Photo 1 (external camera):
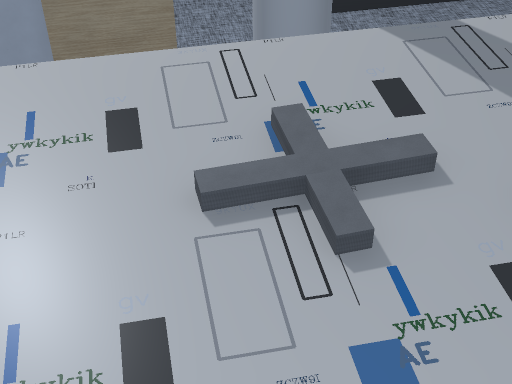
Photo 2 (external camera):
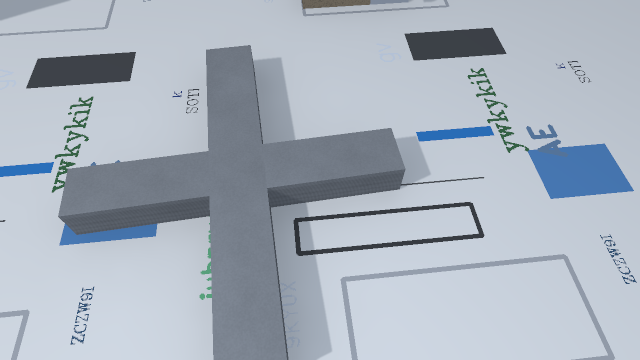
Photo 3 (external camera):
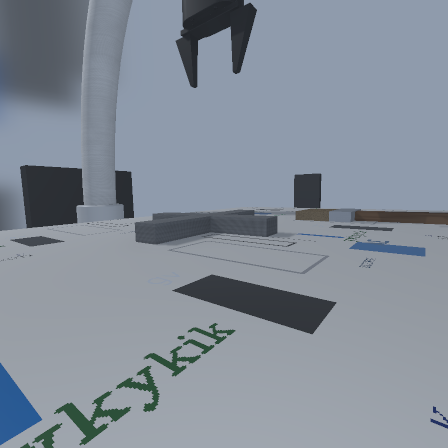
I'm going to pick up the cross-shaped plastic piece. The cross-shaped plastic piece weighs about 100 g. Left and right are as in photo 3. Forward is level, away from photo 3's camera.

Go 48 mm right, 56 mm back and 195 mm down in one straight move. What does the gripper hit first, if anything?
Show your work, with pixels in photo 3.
Path of the gripper's tip: [213, 80] to [260, 246]
Height above the table: 175 mm to -20 mm
After 171 mm, a finger hits the cross-shaped plastic piece at [227, 213].
Answer: The cross-shaped plastic piece
